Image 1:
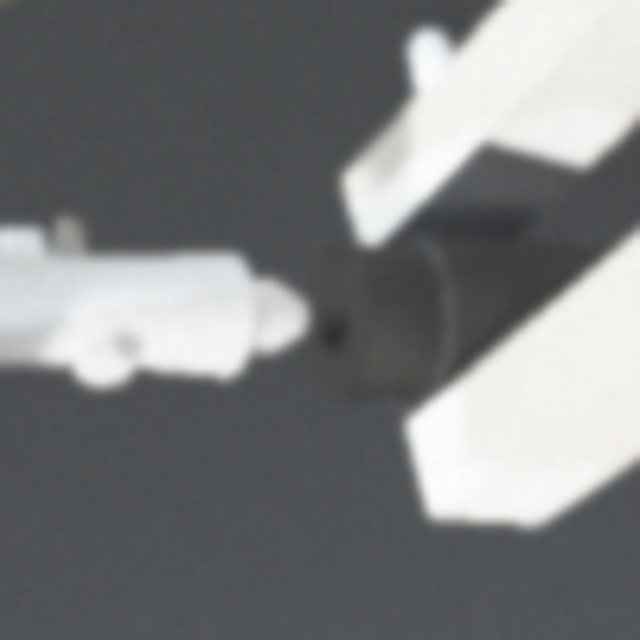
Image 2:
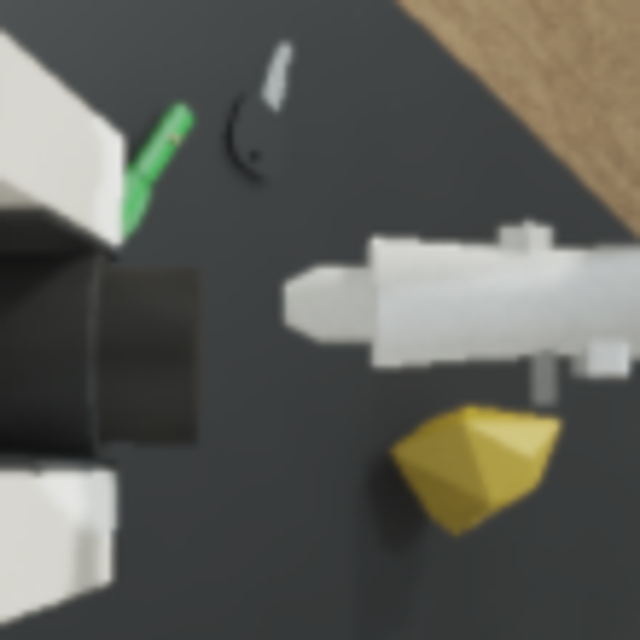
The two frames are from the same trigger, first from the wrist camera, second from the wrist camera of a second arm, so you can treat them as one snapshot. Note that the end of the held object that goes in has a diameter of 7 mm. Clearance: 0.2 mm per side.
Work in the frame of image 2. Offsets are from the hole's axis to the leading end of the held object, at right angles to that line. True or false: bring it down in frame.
True
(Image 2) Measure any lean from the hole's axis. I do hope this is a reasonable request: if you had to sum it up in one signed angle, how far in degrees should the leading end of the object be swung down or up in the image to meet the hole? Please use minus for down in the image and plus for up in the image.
+2°
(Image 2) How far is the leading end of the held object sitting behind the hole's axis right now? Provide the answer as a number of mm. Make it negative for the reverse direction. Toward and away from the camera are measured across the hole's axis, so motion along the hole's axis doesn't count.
-7
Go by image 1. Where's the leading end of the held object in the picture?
(297, 316)
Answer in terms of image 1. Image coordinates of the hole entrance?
(332, 320)
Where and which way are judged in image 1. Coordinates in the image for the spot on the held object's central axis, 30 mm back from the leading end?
(24, 308)
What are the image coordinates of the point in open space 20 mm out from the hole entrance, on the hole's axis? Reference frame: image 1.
(167, 315)
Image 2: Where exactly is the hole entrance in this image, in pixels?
(197, 355)
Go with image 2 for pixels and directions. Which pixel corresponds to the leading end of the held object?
(285, 304)
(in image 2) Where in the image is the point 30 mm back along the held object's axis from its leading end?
(597, 302)
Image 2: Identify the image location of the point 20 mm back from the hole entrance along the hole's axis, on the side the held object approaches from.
(396, 358)
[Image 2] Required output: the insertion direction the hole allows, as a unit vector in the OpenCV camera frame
[-1.00, -0.01, 0.03]
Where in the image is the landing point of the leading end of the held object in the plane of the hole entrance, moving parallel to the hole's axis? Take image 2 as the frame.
(195, 303)
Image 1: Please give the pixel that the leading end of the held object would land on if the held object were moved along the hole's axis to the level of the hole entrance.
(369, 319)
